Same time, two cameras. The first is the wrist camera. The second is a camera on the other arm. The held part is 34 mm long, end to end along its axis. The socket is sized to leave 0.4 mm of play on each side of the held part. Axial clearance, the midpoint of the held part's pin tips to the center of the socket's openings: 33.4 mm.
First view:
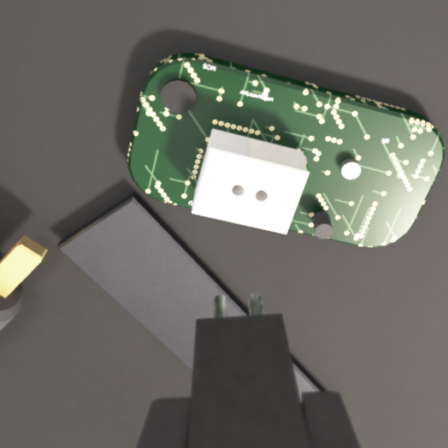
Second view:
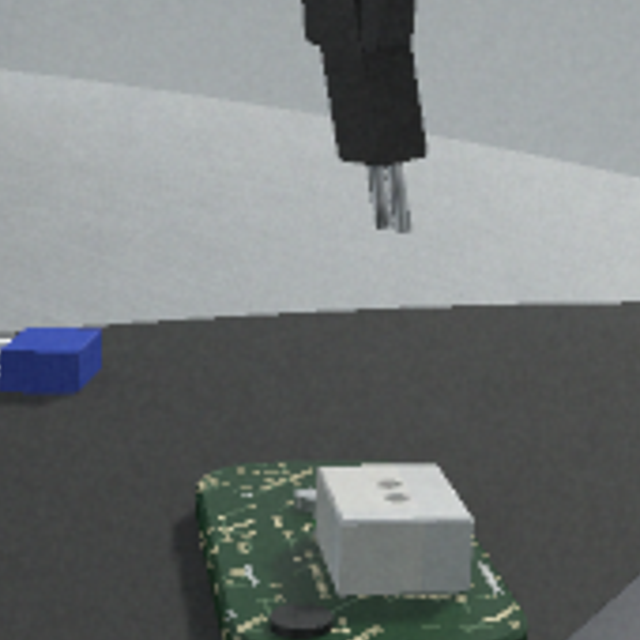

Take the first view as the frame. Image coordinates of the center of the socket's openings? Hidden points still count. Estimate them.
(249, 193)

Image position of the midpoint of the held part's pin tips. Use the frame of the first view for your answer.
(237, 299)

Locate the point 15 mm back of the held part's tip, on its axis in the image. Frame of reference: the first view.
(242, 368)

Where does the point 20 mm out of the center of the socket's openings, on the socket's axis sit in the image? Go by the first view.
(249, 255)

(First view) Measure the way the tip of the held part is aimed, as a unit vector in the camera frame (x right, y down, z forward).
[-0.10, -0.21, 0.97]

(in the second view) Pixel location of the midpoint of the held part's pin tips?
(393, 229)

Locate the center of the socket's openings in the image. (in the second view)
(392, 490)

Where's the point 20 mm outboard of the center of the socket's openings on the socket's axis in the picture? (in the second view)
(400, 335)

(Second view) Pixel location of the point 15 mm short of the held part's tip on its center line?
(374, 105)

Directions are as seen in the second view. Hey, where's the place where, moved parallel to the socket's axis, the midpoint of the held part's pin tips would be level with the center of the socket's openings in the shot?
(379, 497)

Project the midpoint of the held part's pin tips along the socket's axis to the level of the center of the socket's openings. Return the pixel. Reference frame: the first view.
(240, 182)

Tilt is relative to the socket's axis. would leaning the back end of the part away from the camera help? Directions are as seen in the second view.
yes

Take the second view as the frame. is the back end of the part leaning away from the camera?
no

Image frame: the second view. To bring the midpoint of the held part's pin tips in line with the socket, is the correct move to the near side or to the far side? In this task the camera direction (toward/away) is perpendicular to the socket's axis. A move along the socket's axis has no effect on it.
far side

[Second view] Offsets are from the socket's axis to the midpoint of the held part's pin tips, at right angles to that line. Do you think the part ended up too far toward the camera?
Yes

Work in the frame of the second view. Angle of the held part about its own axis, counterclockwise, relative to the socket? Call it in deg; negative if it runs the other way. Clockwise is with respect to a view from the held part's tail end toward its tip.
+16

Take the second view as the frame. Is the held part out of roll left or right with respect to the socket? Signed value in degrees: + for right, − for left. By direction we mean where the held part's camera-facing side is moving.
+16

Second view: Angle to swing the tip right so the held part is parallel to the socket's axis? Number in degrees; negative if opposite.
-12

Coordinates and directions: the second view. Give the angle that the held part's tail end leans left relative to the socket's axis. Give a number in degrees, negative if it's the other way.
+12

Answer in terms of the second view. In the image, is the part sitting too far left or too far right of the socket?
Left

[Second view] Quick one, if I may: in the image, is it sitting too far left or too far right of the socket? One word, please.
left
